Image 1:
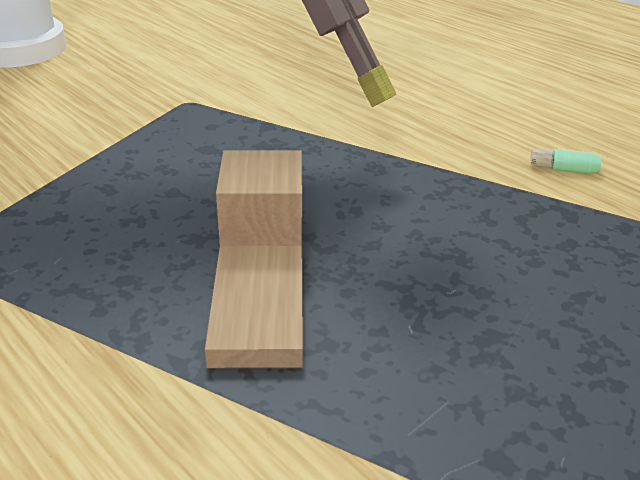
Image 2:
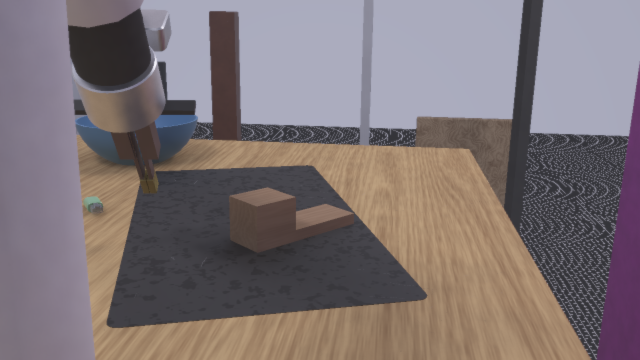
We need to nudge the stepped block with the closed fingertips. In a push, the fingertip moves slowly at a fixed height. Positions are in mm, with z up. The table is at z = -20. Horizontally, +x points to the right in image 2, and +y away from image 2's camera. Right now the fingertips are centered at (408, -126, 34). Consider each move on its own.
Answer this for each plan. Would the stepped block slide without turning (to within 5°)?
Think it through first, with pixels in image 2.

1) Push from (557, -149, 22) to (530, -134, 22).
Center of mass: (278, 219)
Path: (298, 208) to (271, 203)
Looking along the push, its line passes 20 mm left of the center of mass.
Pushing on the left turns it clockwise.
Answer: No

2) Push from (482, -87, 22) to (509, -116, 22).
Center of mass: (278, 219)
Path: (230, 189) to (252, 197)
Looking along the push, its line passes 21 mm right of the center of mass.
Pushing on the right turns it counterclockwise.
Answer: No

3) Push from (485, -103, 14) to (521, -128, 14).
Center of mass: (278, 219)
Path: (231, 201) to (263, 209)
Looking along the push, its line passes 19 mm right of the center of mass.
Pushing on the right turns it counterclockwise.
Answer: No

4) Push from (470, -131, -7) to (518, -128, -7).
Center of mass: (278, 219)
Path: (213, 228) to (261, 228)
Looking along the push, its line passes 13 mm right of the center of mass.
Pushing on the right turns it counterclockwise.
Answer: No

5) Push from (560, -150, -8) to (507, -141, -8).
Center of mass: (278, 219)
Path: (301, 237) to (248, 233)
Looking along the push, its line passes 31 mm left of the center of mass.
Pushing on the left turns it clockwise.
Answer: No

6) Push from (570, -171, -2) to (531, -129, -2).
Center of mass: (278, 219)
Path: (311, 239) to (273, 224)
Looking along the push, its line passes 13 mm left of the center of mass.
Pushing on the left turns it clockwise.
Answer: No
